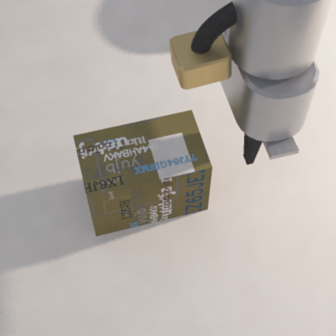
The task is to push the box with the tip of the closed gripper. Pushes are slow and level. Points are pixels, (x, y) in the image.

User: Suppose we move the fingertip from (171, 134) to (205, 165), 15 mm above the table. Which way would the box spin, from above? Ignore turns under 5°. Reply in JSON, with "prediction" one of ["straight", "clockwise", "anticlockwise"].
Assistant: {"prediction": "clockwise"}
